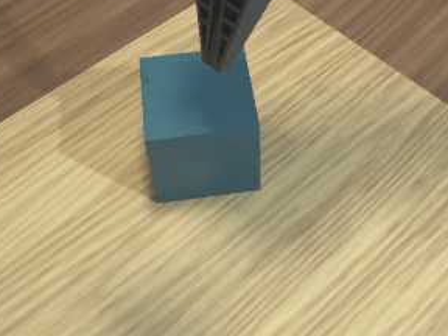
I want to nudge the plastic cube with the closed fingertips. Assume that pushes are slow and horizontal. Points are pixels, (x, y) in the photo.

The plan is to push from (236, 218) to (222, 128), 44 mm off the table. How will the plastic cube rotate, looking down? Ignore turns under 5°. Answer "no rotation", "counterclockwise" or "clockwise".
counterclockwise
